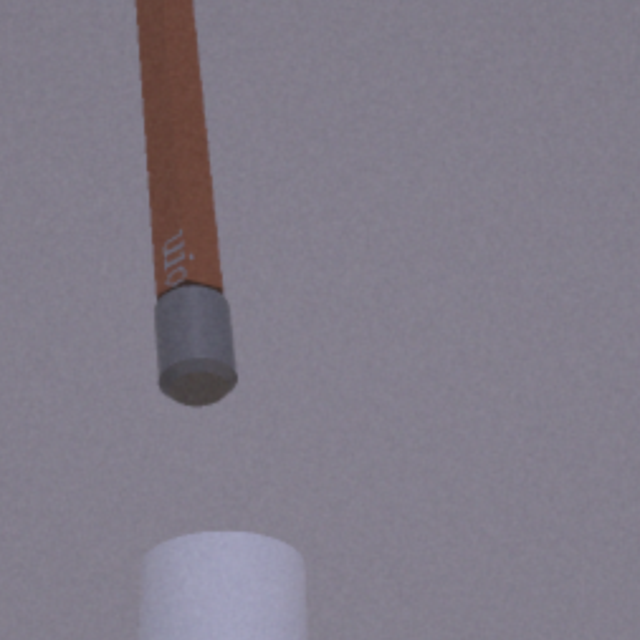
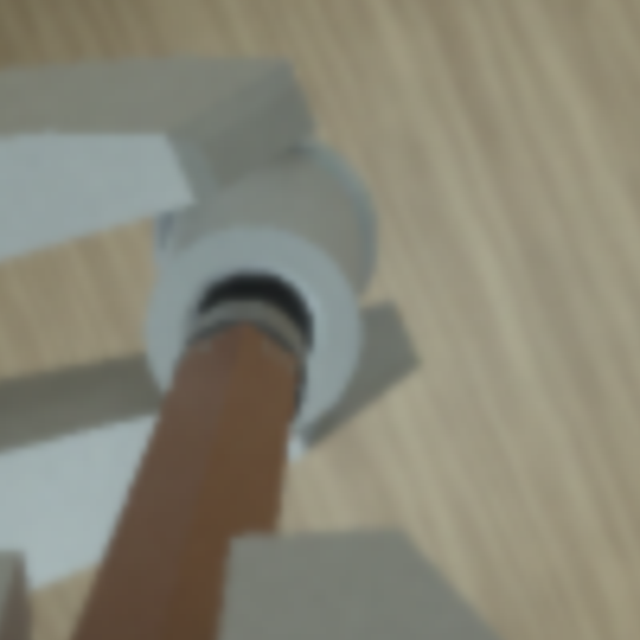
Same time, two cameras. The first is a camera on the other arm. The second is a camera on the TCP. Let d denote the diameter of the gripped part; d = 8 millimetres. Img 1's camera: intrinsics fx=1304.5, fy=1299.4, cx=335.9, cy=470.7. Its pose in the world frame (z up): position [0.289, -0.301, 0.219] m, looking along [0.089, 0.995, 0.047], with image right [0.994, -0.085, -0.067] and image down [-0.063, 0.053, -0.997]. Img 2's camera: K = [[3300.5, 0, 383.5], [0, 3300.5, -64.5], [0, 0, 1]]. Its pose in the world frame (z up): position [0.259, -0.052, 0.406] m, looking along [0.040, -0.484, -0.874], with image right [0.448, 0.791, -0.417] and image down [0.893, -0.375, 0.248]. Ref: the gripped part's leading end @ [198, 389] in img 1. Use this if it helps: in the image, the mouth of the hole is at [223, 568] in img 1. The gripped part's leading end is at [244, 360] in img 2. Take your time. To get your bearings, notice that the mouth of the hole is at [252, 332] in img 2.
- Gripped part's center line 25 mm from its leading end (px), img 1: [182, 206]
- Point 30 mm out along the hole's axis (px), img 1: [223, 305]
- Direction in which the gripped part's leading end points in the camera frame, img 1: [0.13, 0.84, -0.52]
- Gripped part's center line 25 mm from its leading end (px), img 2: [228, 424]
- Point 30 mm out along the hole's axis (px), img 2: [237, 443]
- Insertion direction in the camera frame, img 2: [-0.01, -0.10, 0.99]
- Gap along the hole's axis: 20.6 mm
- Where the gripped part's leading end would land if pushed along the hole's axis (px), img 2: [254, 292]
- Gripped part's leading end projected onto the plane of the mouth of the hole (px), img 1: [196, 575]
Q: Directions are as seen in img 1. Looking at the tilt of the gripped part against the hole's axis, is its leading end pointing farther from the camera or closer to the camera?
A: Closer
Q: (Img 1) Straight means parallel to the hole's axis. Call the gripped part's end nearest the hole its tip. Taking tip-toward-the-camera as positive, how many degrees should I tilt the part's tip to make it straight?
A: -2 degrees
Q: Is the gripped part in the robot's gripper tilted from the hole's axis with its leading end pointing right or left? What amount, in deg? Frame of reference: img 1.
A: 5° right
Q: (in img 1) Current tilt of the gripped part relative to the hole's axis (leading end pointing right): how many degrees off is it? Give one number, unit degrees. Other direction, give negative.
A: +5
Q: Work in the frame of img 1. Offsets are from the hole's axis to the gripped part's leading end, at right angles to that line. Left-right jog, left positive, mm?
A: -2.4 mm
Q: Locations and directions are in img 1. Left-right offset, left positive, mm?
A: 2.4 mm
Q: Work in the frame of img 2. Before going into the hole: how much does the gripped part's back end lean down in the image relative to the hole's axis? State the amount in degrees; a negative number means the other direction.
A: -5
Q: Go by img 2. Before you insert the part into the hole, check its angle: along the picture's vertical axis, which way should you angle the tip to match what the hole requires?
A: Up
